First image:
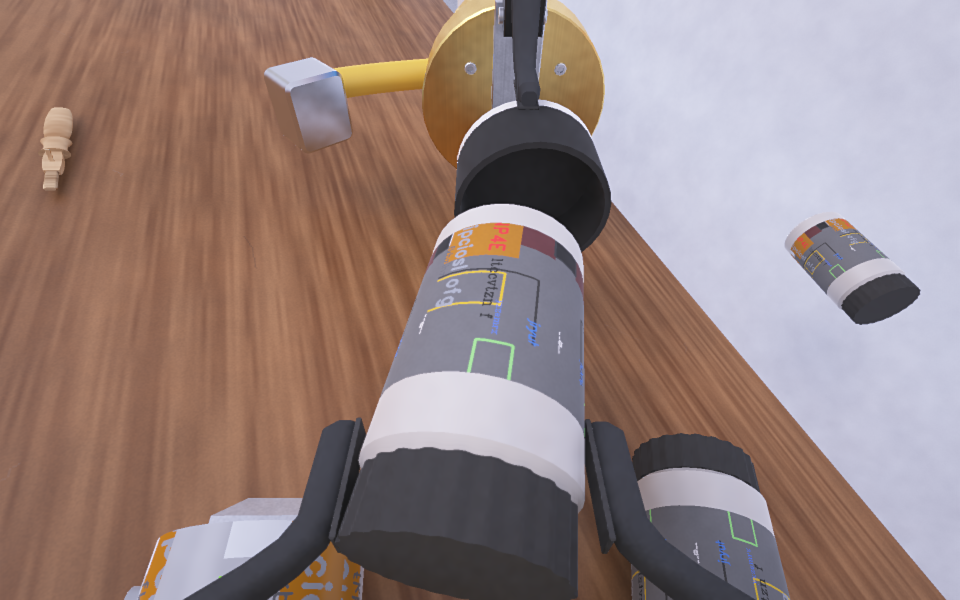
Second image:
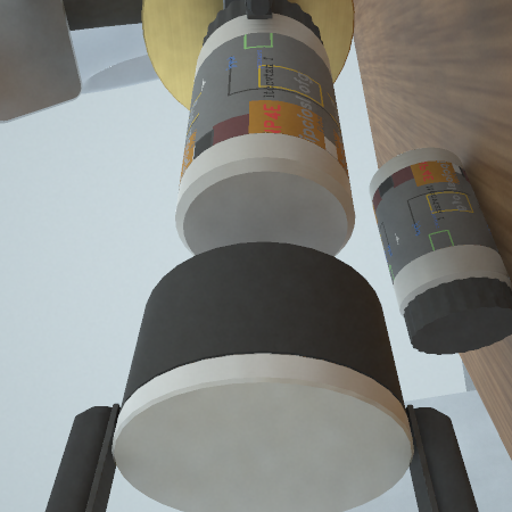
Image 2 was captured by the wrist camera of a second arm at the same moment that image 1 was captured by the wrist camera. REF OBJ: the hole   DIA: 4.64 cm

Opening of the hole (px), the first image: [531, 214]
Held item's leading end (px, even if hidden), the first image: [507, 261]
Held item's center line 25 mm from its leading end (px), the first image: [496, 328]
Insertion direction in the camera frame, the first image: [0.00, -0.72, 0.69]
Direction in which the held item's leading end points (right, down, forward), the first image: [0.17, -0.70, 0.69]
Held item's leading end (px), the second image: [265, 233]
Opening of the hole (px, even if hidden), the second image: [263, 332]
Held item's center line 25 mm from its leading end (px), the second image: [264, 162]
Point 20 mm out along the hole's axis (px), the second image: [264, 267]
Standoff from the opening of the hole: 22.4 mm
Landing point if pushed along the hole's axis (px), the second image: [265, 304]
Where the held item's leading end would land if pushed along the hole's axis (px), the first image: [504, 214]
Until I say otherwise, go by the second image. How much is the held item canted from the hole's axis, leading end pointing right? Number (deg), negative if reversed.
0.8
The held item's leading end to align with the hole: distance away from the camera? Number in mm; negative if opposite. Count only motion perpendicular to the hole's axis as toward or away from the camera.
8.8
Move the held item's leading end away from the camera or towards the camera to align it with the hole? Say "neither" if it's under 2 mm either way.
Away
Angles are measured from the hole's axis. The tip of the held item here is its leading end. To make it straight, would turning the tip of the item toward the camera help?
Yes
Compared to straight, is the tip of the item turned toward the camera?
No
